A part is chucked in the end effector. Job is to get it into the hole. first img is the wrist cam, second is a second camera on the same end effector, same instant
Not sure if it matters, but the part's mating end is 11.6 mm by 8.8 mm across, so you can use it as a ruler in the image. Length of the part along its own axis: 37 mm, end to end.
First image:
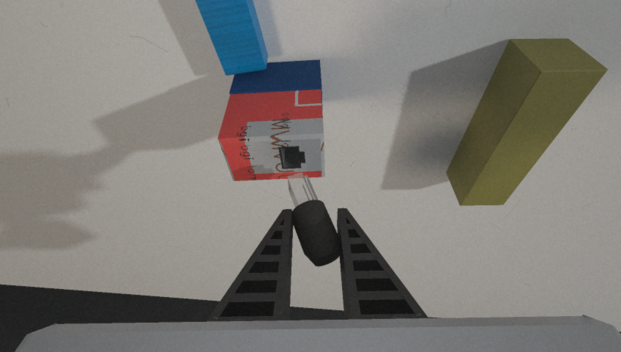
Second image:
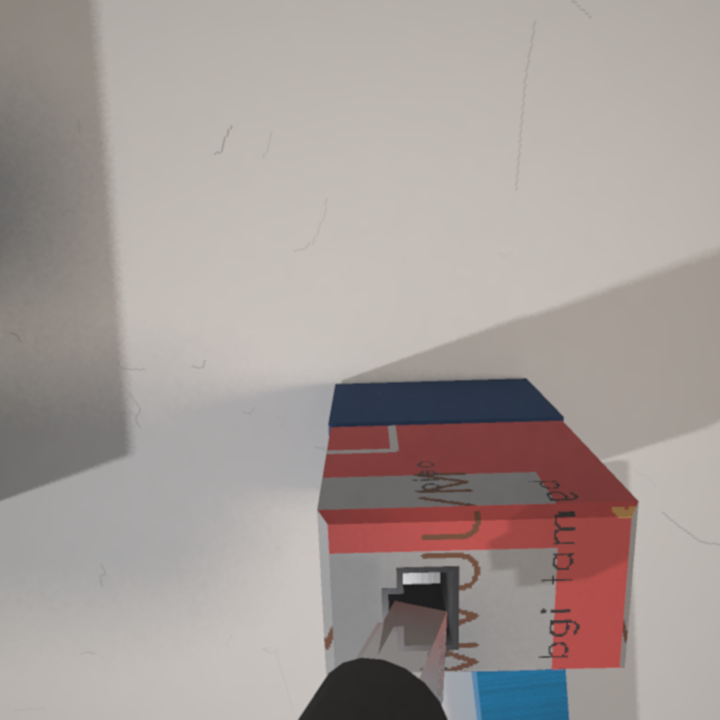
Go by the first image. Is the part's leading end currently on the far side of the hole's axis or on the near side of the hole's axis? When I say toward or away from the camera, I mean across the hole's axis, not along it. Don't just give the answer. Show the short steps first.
The first image: tip at (295, 181), hole at (290, 157)
The second image: tip at (419, 649), hole at (428, 609)
Let g be the gap along the axis, d the offset away from the first image's camera, and s the offset to the right in the first image
s ≈ 2.6 mm
In the first image it looks 10.0 mm out along the axis: 0.71 g + 0.71 d - 0.01 s = 10.0
In the second image it looks 4.4 mm out along the axis: 0.6 g - 0.77 d - 0.2 s = 4.4
Solving: g = 11.5 mm, d = 2.6 mm
Answer: far side
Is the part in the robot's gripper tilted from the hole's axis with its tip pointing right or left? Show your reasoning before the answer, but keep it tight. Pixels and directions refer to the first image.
Tip at (295, 181)
30 mm back along its center line: (320, 243)
If it were straight, that would be at (293, 243)
The difference has a component of 27.5 px right
At about 2.67 px/mm, that's 27.5 / 2.67 = 10.3 mm
Its tail end leans asin(10.3 / 30) = 20° that way, so its tip points left
Answer: left
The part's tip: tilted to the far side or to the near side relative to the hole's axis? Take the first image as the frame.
near side
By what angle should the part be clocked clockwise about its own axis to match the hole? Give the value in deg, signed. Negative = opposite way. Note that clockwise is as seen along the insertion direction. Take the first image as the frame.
-2
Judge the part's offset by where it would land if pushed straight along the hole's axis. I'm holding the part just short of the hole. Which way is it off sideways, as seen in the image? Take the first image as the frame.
Right.
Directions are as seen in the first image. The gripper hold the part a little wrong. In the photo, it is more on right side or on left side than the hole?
Right side
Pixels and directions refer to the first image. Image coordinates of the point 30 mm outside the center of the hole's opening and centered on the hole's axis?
(287, 212)
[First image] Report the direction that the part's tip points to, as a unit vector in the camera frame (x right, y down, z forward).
[-0.35, -0.77, 0.53]
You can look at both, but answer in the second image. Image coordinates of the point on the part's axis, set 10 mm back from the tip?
(396, 699)
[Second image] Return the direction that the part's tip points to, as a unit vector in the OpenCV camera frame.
[0.34, -0.09, 0.94]
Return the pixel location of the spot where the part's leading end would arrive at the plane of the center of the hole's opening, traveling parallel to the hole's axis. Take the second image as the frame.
(412, 592)
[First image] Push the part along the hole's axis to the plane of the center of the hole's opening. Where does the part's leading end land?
(295, 162)
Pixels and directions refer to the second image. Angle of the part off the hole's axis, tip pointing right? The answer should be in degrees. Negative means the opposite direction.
18
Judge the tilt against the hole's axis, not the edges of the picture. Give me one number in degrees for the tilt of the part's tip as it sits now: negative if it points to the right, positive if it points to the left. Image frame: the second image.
-18°
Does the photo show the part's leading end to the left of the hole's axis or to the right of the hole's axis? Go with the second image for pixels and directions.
left
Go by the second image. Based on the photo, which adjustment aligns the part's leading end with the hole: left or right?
right
